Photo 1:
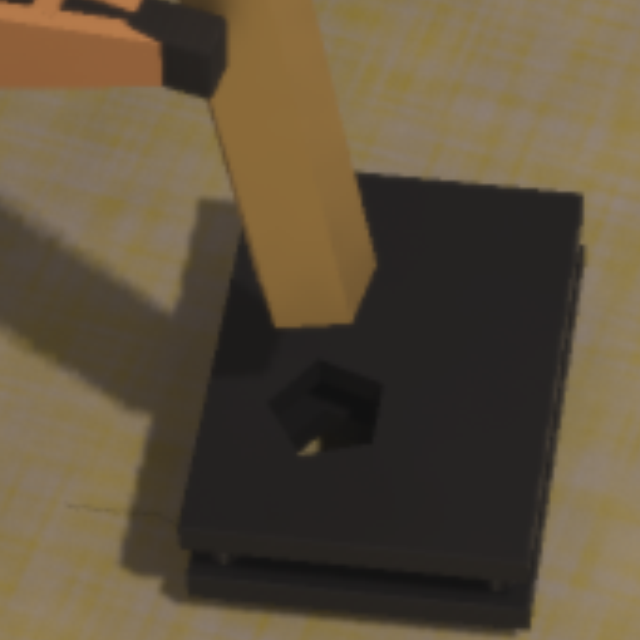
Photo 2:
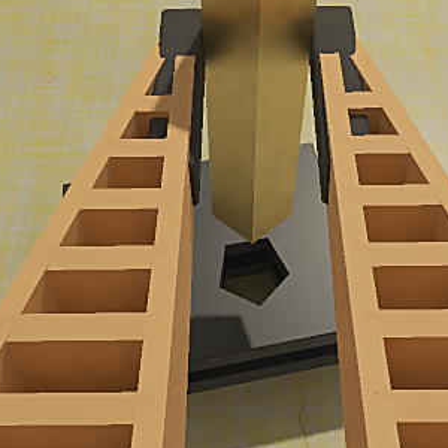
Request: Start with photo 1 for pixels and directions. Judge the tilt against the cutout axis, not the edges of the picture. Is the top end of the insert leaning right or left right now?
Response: Left

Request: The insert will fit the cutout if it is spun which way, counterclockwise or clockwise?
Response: counterclockwise

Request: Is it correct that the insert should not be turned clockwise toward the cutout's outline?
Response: Yes
